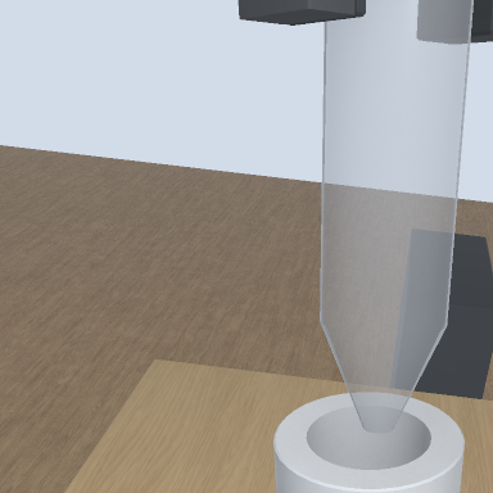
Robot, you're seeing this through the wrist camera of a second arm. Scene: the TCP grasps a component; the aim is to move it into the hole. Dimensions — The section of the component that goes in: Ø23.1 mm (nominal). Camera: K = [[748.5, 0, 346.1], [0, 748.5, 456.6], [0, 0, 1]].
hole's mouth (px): (368, 435)
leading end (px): (378, 428)
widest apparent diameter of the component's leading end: 30 px
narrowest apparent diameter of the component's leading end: 11 px
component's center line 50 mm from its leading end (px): (391, 146)
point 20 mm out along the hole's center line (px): (370, 338)
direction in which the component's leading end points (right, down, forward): [-0.03, 0.92, 0.39]
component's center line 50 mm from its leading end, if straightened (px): (384, 151)
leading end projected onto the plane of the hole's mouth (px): (378, 430)

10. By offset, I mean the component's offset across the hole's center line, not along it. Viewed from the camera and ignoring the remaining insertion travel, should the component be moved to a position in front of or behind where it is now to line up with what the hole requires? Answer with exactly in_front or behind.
in_front

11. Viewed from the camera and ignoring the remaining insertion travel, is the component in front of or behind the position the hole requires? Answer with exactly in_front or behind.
behind

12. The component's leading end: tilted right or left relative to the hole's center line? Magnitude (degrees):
left, 1°

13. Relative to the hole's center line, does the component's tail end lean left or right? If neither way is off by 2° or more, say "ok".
ok

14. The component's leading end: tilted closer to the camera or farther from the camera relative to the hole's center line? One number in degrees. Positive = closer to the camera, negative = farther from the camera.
+10

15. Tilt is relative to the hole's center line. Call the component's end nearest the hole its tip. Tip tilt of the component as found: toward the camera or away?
As found, the tip is tilted 10° toward the camera.
